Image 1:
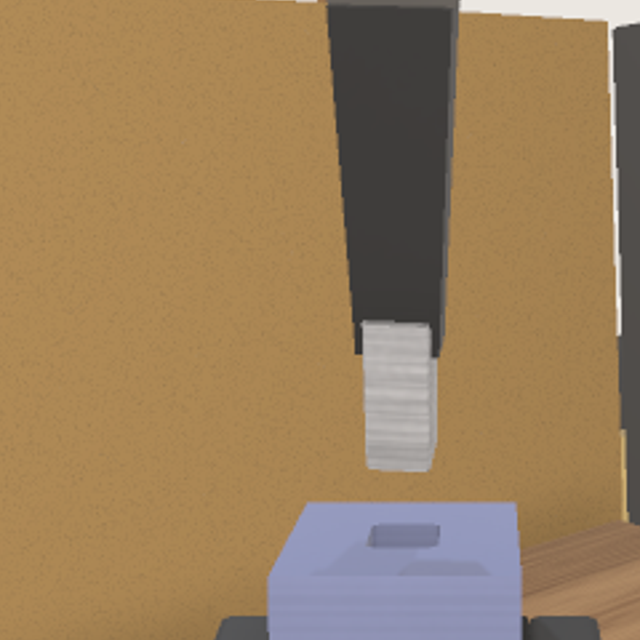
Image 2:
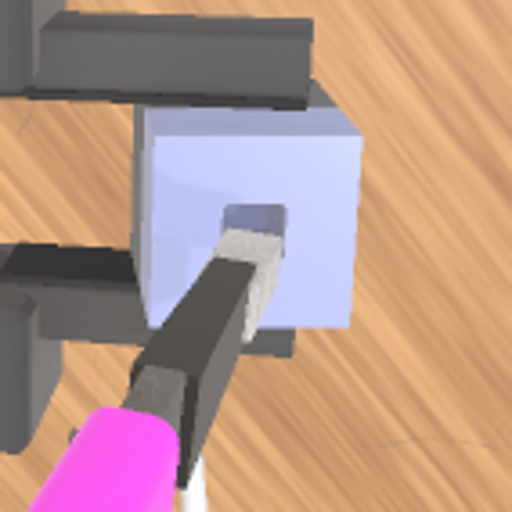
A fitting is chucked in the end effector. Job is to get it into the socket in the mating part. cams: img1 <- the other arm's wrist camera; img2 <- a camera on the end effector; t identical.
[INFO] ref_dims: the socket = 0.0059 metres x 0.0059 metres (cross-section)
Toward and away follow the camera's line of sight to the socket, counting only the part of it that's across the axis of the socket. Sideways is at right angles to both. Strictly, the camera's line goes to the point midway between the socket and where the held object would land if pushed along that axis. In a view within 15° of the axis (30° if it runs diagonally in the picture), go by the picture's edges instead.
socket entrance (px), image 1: (404, 535)
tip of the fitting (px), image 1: (402, 454)
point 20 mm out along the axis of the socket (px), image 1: (403, 295)
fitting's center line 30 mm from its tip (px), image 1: (396, 96)
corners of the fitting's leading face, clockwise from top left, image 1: (376, 435), (438, 439), (429, 473), (365, 470)
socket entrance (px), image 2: (253, 233)
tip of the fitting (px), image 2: (251, 258)
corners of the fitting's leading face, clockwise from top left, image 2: (226, 226), (284, 236), (276, 290), (219, 279)
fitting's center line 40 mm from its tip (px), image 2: (148, 446)
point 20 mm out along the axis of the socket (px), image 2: (290, 308)
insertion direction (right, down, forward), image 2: [0.03, -0.31, 0.95]
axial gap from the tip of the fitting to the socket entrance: 7 mm
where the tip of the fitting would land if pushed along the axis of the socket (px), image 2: (240, 233)
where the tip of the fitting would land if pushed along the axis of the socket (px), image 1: (402, 540)

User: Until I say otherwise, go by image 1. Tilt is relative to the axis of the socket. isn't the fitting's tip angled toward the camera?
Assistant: no

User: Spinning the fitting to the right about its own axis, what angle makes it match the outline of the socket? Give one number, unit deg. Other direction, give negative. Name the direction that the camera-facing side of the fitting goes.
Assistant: 5

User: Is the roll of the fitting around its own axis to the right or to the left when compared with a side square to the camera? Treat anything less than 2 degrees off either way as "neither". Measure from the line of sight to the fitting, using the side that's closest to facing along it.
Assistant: left

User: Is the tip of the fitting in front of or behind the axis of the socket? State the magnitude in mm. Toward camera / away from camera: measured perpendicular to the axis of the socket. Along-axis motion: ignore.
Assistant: in front, 1 mm

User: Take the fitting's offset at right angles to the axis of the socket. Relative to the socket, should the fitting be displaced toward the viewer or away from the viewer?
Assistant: Away from the viewer
